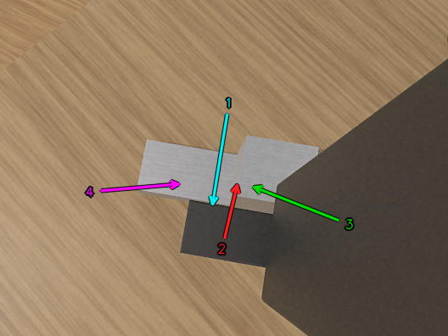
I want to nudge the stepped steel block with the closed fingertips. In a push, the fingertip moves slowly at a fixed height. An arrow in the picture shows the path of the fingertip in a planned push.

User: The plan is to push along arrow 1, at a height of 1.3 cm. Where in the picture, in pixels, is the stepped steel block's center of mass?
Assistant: (239, 179)

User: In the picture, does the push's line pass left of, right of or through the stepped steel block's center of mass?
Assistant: Left of it

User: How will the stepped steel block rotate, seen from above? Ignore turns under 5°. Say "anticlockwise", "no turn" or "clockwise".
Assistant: anticlockwise
